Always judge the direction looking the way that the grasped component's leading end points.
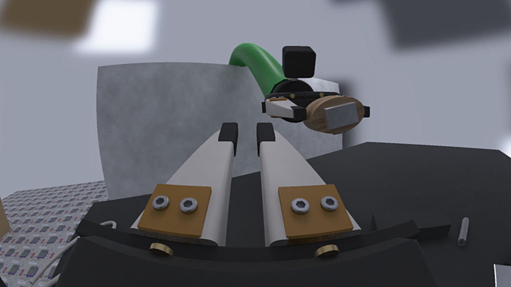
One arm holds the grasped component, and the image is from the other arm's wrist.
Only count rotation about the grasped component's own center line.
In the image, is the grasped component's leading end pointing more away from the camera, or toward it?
toward
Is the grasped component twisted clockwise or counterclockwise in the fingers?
clockwise
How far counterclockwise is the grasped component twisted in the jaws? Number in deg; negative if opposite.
-11
